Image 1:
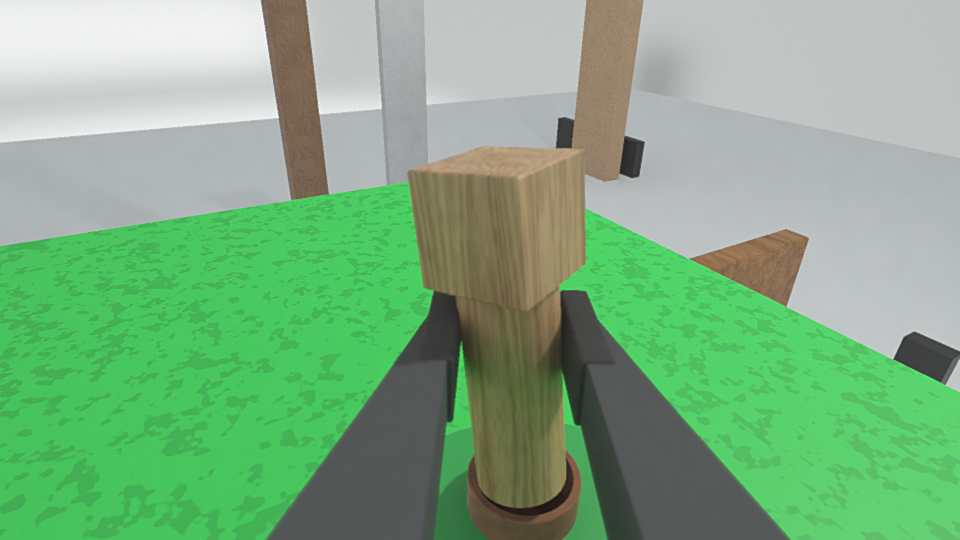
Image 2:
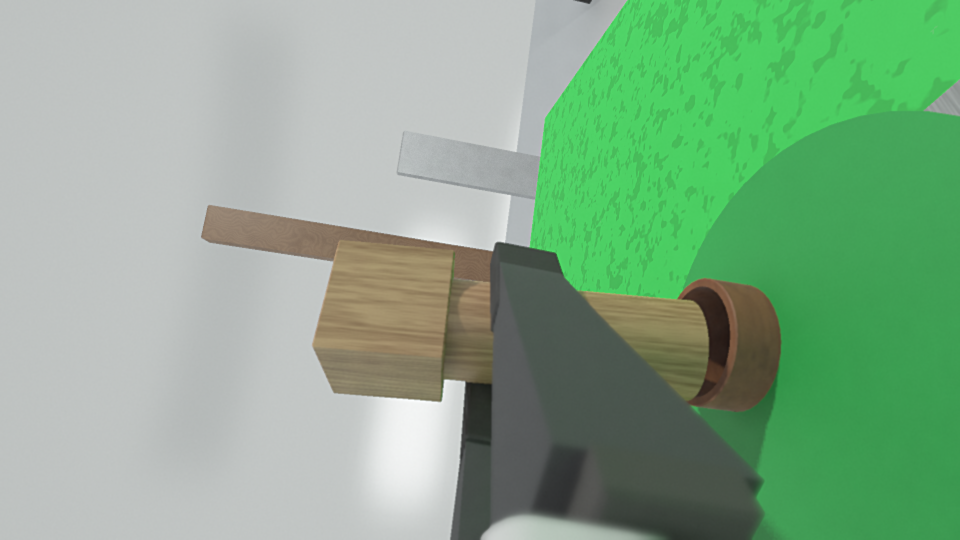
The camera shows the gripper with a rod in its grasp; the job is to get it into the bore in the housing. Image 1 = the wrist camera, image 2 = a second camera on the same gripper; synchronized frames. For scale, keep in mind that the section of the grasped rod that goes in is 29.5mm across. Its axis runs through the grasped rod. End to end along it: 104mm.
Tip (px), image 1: (521, 472)
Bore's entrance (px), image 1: (524, 473)
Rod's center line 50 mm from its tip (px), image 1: (511, 341)
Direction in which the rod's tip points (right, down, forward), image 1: [0.09, 0.92, 0.38]
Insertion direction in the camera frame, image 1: [-0.02, 0.89, 0.46]
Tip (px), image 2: (686, 349)
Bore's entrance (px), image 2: (695, 341)
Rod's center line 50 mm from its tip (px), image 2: (519, 335)
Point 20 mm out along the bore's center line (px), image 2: (634, 332)
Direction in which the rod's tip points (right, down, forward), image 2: [1.00, 0.09, 0.02]
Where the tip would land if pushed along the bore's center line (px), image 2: (699, 351)
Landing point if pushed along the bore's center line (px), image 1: (520, 482)
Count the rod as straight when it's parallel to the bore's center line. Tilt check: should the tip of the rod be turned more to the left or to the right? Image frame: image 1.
left
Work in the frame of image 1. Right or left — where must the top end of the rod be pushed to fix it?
It must be pushed to the right.
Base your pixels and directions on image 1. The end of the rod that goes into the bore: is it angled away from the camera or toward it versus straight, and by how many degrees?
Toward the camera, 4.6°
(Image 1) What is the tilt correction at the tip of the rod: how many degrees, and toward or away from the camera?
4.6° away from the camera
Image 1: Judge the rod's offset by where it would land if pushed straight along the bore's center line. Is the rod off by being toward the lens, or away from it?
Toward the lens, 4 mm.
